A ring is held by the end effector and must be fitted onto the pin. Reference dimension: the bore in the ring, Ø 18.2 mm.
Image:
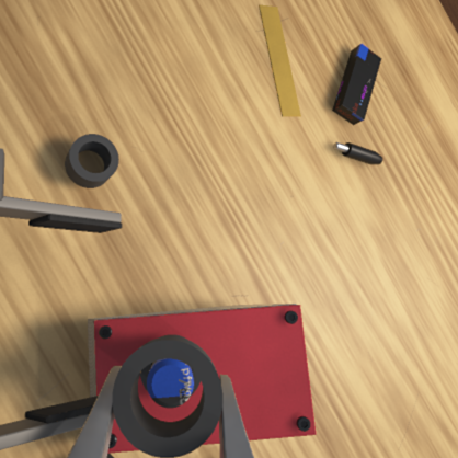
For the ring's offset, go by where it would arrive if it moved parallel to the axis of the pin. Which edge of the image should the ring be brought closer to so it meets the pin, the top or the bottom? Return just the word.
bottom
